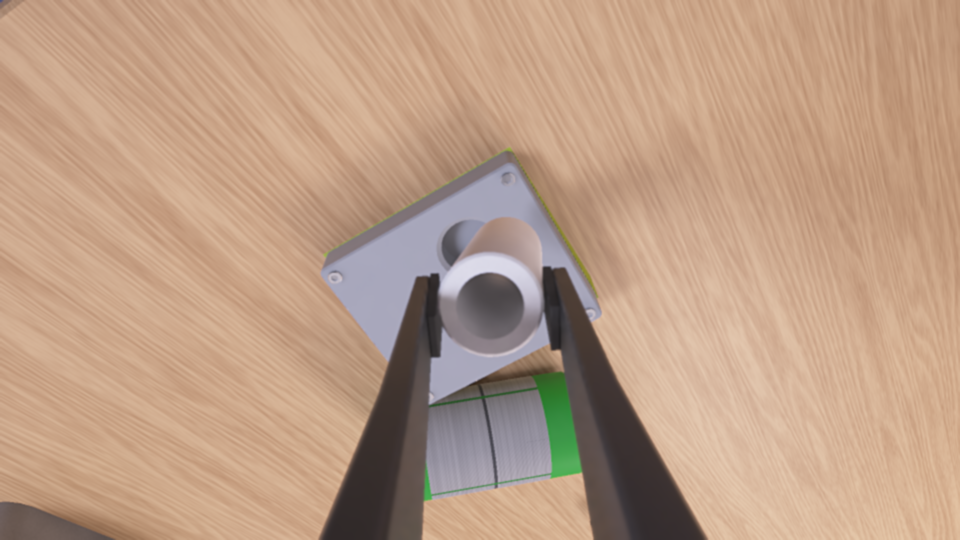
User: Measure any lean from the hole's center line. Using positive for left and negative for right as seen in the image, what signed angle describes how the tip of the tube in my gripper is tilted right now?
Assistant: -5°

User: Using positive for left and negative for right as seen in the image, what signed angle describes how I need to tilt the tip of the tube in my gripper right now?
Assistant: 5°

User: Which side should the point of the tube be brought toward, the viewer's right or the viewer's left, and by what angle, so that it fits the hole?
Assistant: The viewer's left, 5°

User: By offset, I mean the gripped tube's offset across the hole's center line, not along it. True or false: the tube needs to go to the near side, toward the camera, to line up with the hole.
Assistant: False

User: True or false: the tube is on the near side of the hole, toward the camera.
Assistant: True

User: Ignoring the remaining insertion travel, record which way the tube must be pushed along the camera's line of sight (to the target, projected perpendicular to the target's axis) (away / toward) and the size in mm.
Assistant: Away, 18.8 mm

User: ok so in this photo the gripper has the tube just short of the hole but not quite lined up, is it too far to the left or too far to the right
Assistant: too far to the right

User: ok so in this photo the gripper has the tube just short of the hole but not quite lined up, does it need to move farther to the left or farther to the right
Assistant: farther to the left

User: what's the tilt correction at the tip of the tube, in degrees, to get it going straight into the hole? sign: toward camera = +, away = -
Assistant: +17°

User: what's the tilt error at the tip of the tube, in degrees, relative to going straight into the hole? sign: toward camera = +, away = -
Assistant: -17°

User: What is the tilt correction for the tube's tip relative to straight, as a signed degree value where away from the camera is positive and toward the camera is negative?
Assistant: -17°
